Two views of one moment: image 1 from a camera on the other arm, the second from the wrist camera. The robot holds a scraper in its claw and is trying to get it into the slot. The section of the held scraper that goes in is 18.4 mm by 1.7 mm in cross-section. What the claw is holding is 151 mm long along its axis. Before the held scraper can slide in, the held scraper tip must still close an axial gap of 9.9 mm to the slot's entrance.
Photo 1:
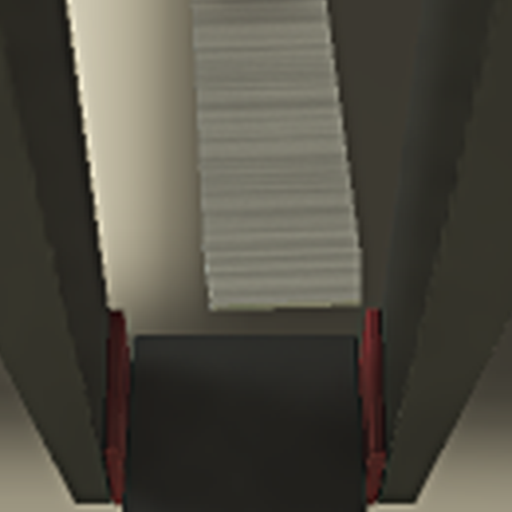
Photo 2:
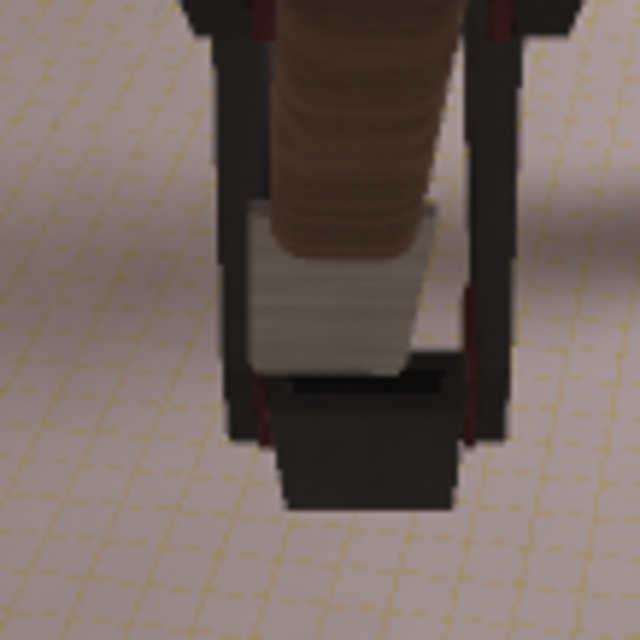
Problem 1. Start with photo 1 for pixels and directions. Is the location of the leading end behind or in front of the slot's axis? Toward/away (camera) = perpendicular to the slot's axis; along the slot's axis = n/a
Behind
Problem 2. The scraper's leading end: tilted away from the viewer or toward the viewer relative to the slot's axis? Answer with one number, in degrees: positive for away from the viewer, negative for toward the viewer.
0.3
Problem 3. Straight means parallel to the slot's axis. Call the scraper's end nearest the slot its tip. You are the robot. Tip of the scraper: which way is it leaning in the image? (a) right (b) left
a
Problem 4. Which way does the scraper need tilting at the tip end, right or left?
Left
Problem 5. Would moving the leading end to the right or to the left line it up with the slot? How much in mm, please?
Left, 5 mm
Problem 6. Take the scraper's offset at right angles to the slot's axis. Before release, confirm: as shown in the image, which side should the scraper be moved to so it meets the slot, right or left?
Left
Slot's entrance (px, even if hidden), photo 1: (245, 358)
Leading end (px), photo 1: (286, 305)
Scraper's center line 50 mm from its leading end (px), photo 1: (262, 45)
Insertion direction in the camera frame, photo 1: [0.00, 0.77, -0.64]
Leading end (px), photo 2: (326, 370)
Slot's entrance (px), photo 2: (366, 380)
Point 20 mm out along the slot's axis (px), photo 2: (365, 338)
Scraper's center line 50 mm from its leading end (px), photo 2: (339, 248)
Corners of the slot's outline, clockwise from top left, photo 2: (287, 368), (445, 368), (445, 392), (287, 392)
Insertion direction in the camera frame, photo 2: [0.02, 0.38, 0.92]
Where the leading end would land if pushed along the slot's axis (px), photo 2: (327, 389)
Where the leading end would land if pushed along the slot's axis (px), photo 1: (287, 366)
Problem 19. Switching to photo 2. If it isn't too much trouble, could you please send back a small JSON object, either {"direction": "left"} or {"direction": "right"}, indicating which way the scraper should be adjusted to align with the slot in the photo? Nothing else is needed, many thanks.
{"direction": "right"}
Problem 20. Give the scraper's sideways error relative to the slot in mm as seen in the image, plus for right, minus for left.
-5 mm
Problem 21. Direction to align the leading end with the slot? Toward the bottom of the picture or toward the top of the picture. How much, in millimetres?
Up, 1 mm
